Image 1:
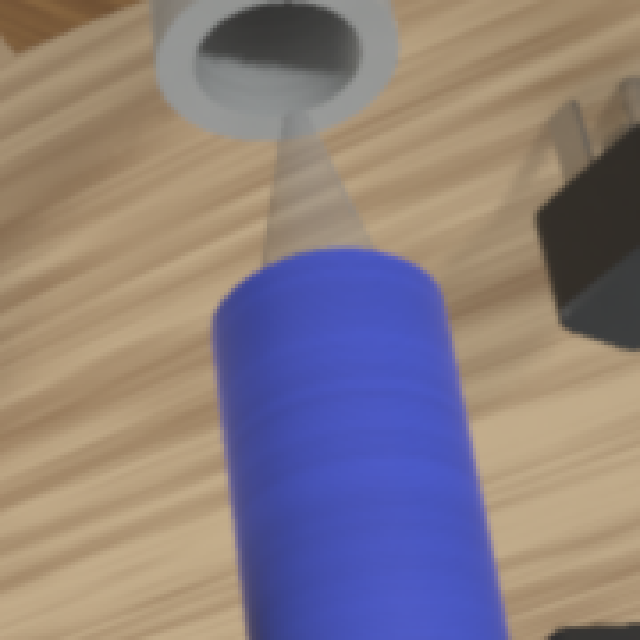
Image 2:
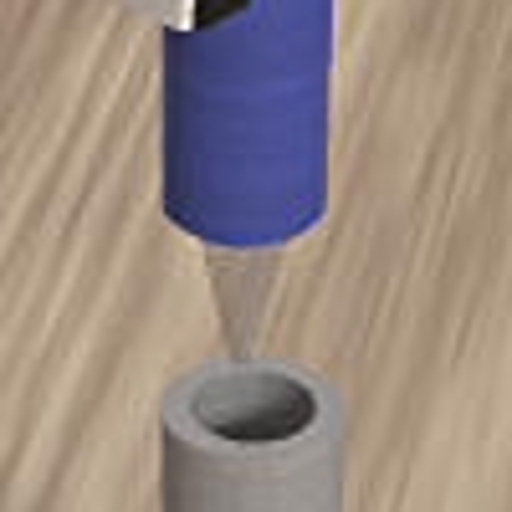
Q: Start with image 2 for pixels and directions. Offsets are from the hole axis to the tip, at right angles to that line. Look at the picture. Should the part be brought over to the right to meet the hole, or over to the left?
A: right
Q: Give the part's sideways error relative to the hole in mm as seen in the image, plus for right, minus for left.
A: -2 mm
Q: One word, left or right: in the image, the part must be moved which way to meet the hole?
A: right
